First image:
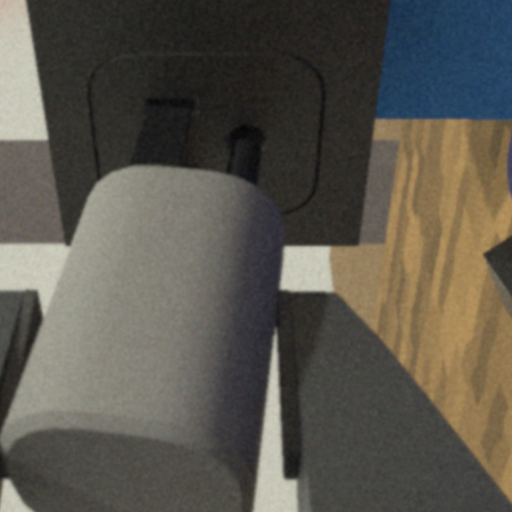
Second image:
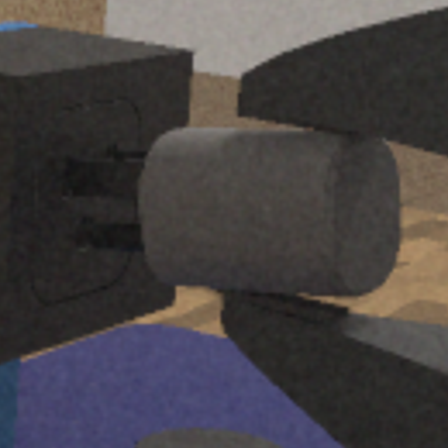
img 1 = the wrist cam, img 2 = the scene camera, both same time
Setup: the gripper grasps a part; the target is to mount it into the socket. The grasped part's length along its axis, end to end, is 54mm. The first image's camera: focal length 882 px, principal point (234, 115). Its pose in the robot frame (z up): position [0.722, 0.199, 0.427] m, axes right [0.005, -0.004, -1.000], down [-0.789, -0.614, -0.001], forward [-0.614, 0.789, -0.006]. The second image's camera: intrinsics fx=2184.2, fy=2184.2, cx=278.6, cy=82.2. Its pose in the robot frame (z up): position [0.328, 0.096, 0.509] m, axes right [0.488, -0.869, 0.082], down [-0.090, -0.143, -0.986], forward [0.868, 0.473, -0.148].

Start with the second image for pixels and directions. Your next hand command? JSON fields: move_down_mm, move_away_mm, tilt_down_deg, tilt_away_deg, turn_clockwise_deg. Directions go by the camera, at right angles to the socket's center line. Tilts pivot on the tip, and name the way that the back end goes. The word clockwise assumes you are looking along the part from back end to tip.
{"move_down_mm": 0.0, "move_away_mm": -0.2, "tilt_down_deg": 7, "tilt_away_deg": 4, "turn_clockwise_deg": 0}
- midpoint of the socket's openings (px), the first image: (207, 140)
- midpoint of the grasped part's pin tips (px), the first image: (207, 145)
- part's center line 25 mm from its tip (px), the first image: (176, 275)
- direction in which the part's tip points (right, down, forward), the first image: [0.13, -0.63, 0.77]
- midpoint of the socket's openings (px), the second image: (87, 200)
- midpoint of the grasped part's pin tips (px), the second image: (95, 201)
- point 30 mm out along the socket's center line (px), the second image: (236, 230)
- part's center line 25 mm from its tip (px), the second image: (217, 207)
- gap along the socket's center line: 1.4 mm
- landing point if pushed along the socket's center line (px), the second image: (88, 200)
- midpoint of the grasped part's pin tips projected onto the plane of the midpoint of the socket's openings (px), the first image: (207, 139)
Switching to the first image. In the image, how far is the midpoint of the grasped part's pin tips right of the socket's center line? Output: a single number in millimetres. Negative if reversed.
0.0
